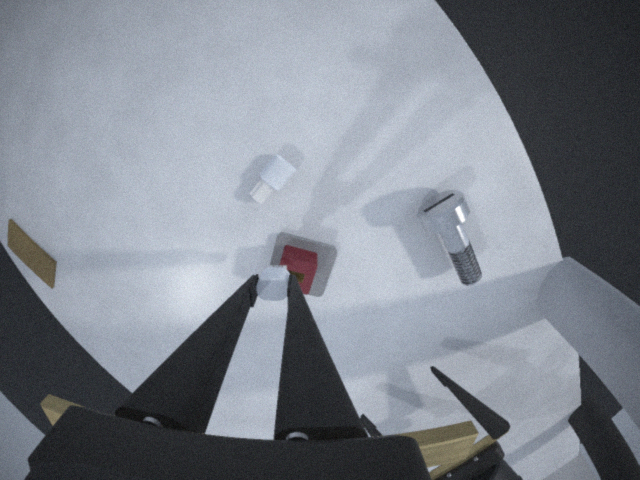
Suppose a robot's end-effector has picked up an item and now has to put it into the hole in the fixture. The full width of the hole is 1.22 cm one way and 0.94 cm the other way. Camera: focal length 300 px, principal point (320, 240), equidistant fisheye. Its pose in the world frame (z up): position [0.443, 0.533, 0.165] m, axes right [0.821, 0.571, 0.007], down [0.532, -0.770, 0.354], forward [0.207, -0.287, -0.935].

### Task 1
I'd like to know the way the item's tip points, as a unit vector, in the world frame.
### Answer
[0.04, -0.12, -0.99]

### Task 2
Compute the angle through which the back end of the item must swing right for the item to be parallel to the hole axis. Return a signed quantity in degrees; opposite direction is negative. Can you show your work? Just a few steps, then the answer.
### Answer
Tip at (277, 270)
30 mm back along its center line: (273, 287)
If it were straight, that would be at (271, 293)
The difference has a component of 0.2 px right
At about 1.73 px/mm, that's 0.2 / 1.73 = 0.1 mm
Its back end leans asin(0.1 / 30) = 0° that way
Answer: 0

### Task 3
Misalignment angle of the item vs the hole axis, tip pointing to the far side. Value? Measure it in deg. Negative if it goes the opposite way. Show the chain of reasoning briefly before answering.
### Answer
If it were straight, the item would be seen about 27° from end-on
It's seen about 20° from end-on
Its back end leans 27 - 20 = 7° to the near side, so its tip points to the far side
Answer: 7

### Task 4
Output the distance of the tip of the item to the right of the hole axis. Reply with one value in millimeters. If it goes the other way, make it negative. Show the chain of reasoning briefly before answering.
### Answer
Tip at (277, 270), hole at (295, 276)
Gap along the axis ≈ 8.7 mm
Pushed straight in, it lands at (279, 264)
Its miss has a component of 18.1 px left
Scale that way ≈ 1.43 px/mm
Offset = 18.1 / 1.43 = 12.7 mm
Answer: -12.7

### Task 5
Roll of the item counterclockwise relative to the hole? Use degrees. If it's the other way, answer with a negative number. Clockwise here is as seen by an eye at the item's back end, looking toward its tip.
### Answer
16

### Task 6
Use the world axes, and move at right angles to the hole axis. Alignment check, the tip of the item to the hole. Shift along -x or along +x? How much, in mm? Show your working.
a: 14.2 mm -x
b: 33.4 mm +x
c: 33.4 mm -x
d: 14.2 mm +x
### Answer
Move right ≈ 12.6 mm, along [0.93, 0.37, 0.00]
Move to the far side ≈ 6.7 mm, along [0.37, -0.93, 0.00]
x: 12.6 × 0.93 + 6.7 × 0.37 = 14.2 mm
Answer: d

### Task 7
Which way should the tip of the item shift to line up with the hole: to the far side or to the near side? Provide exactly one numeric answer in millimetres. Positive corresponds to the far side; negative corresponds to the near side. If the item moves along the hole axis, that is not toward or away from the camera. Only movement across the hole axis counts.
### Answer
6.7

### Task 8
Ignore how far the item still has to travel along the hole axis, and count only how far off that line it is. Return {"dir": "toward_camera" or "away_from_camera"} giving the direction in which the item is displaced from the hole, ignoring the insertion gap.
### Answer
{"dir": "toward_camera"}

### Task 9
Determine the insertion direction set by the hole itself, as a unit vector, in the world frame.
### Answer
[0.00, 0.00, -1.00]
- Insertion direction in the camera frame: [-0.01, -0.35, 0.94]
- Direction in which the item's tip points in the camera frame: [-0.04, -0.24, 0.97]
